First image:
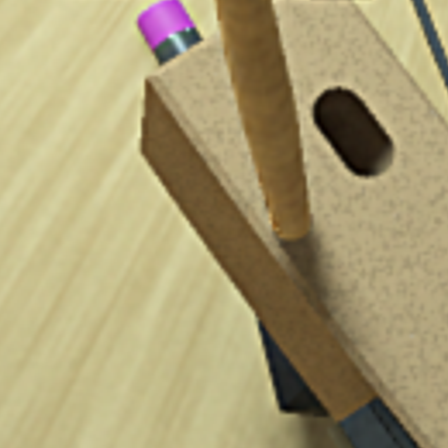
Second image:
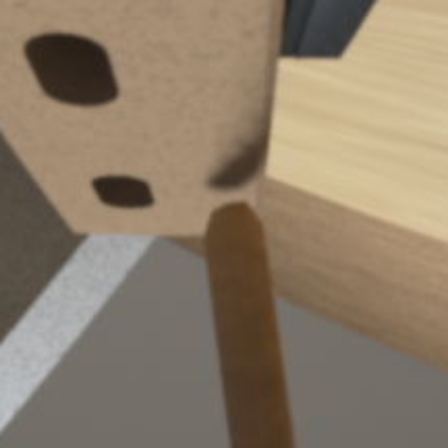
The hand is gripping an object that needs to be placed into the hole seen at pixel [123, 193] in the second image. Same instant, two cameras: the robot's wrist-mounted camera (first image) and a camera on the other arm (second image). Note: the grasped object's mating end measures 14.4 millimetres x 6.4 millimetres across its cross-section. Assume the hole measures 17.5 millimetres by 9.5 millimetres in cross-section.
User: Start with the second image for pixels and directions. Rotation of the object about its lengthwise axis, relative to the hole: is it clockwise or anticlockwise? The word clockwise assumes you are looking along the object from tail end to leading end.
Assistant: Clockwise
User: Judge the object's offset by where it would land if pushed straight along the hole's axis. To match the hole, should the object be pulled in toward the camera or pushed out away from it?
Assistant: Pushed out
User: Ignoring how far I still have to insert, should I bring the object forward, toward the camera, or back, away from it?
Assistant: I should bring it back.
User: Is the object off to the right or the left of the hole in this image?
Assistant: The right
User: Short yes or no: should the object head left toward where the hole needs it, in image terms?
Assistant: Yes
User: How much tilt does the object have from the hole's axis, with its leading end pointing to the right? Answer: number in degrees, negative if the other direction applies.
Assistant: -7
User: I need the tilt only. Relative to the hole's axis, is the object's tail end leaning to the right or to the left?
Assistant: Right
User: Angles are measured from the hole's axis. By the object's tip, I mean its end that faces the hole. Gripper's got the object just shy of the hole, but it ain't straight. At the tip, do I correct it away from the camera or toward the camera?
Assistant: Away
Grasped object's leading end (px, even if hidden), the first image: (286, 201)
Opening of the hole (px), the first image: (353, 132)
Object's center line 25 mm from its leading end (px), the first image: (277, 163)
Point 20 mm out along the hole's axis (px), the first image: (378, 102)
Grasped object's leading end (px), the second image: (229, 207)
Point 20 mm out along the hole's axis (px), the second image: (118, 310)
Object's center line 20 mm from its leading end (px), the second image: (246, 331)
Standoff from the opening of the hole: 3.6 mm
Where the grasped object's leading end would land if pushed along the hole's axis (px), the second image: (228, 185)
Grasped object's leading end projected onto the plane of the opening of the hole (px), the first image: (283, 205)
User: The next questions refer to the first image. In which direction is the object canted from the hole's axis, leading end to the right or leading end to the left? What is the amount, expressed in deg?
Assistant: 11 degrees right
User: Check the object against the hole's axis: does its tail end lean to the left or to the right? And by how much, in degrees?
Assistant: 11 degrees left
